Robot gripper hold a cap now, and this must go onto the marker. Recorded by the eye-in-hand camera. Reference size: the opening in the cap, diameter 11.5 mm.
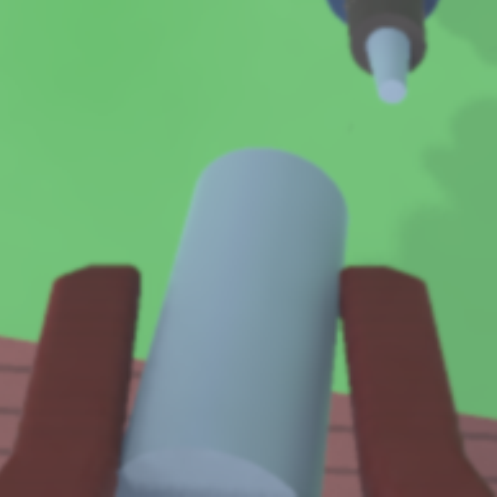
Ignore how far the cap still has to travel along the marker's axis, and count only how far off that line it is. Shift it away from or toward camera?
Away
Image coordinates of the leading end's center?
[270, 208]
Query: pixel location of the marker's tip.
[392, 91]
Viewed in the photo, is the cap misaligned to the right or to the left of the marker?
Left
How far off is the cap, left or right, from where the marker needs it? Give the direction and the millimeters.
12.8 mm left
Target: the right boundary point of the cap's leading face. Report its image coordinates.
[348, 215]
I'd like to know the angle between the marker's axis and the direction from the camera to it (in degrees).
37
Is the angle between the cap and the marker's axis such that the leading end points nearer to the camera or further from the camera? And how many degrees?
1 deg nearer
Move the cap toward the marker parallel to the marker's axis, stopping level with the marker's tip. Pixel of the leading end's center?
[280, 69]
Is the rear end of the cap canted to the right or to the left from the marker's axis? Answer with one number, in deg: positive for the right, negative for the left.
-5
